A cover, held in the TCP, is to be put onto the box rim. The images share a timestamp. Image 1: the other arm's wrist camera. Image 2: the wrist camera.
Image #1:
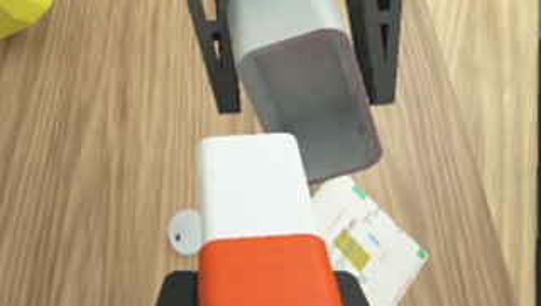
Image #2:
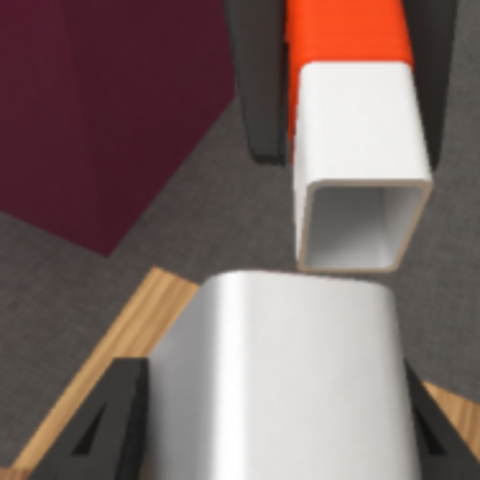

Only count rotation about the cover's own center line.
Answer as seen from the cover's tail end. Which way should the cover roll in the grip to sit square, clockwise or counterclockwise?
Counterclockwise
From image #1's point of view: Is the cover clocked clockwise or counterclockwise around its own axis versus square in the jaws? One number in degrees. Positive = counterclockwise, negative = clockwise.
18
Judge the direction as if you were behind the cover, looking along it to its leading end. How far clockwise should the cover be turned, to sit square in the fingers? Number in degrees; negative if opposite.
-18
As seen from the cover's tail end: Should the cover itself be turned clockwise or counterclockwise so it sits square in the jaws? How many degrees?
Counterclockwise, 18°
